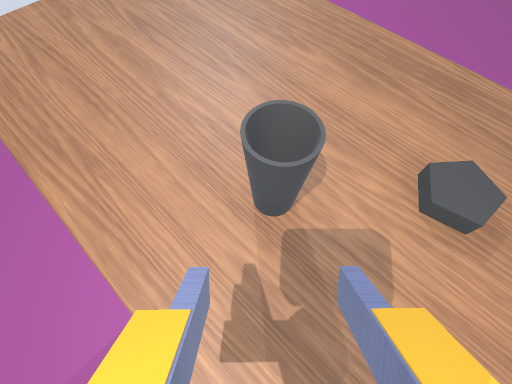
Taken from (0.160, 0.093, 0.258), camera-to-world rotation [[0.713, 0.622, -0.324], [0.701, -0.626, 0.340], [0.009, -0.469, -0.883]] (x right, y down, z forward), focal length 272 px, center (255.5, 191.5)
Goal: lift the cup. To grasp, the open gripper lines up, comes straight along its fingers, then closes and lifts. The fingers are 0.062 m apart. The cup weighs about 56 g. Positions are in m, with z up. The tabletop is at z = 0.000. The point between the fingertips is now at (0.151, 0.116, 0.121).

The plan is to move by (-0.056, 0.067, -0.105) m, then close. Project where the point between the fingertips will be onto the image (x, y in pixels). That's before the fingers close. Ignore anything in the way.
(270, 209)

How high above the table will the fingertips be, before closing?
0.016 m

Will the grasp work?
No
